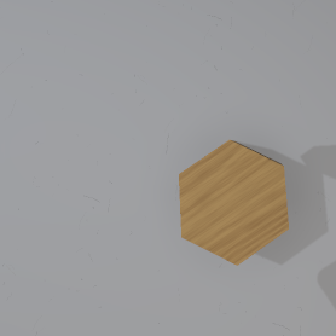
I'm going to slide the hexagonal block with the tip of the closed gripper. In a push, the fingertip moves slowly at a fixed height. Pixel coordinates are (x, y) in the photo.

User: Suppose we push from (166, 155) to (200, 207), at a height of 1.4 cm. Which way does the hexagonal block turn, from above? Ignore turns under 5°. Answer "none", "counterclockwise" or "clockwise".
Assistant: counterclockwise
